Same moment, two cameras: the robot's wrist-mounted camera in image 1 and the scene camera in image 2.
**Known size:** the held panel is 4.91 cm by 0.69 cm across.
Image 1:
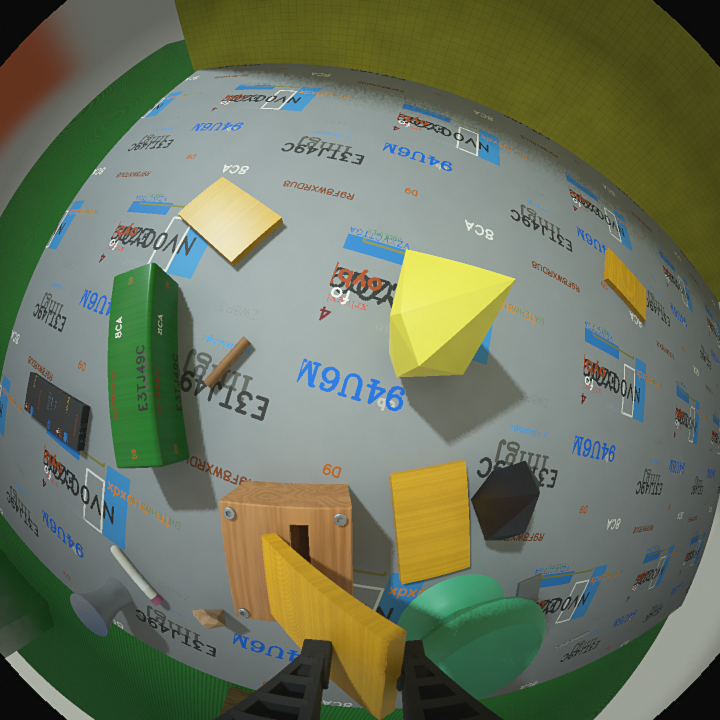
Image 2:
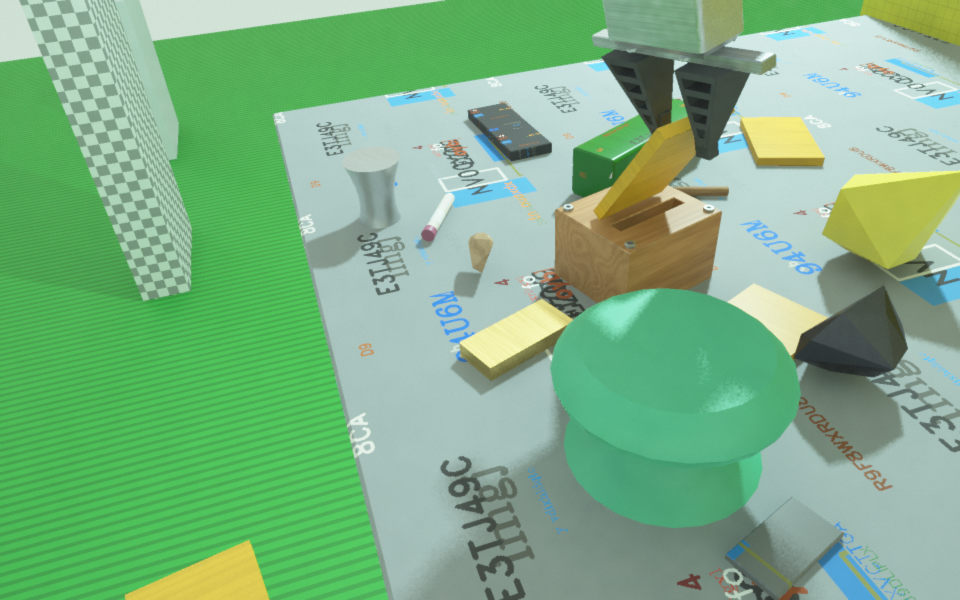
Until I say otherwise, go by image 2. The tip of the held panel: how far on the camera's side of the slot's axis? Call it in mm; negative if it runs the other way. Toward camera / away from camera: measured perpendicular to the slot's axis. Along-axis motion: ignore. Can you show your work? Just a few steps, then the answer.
Image 2: tip at [627, 201], slot at [648, 213]
Image 1: tip at [272, 576], slot at [301, 570]
Let g be the gap along the axis, d the offset away from image 2's camera, and s the offset to the right in image 2
s ≈ -12.2 mm
In image 2 it looks 6.3 mm out along the axis: 0.87 g + 0.49 d + 0.01 s = 6.3
In image 1 it looks -13.4 mm across the axis (right is positive): -0.82 d + 0.57 s = -13.4
Solving: g = 3.0 mm, d = 7.9 mm
So: -7.9

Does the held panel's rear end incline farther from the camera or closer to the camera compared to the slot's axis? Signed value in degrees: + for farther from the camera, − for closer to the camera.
-27

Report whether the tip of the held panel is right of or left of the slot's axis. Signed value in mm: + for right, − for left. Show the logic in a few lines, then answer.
Tip at [627, 201], slot at [648, 213]
Gap along the axis ≈ 2.9 mm
Pushed straight in, it lands at [627, 205]
Its miss has a component of 21.2 px left
Scale that way ≈ 1.74 px/mm
Offset = 21.2 / 1.74 = 12.2 mm
So: -12.2

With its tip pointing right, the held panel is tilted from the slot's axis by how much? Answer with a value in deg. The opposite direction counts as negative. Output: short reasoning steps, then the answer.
Tip at [627, 201]
50 mm back along its center line: [668, 153]
If it were straight, that would be at [634, 121]
The difference has a component of 36.6 px right
At about 1.9 px/mm, that's 36.6 / 1.9 = 19.3 mm
Its rear end leans asin(19.3 / 50) = 23° that way, so its tip points left
So: -23
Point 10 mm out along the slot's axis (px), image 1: [299, 581]
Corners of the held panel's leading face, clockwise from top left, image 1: [261, 534], [274, 532], [282, 609], [270, 612]
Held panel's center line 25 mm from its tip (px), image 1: [297, 603]
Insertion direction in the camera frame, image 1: [-0.09, 0.18, 0.98]
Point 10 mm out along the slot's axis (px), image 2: [649, 198]
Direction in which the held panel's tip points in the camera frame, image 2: [-0.24, 0.38, 0.89]
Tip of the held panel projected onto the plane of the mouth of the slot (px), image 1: [273, 573]
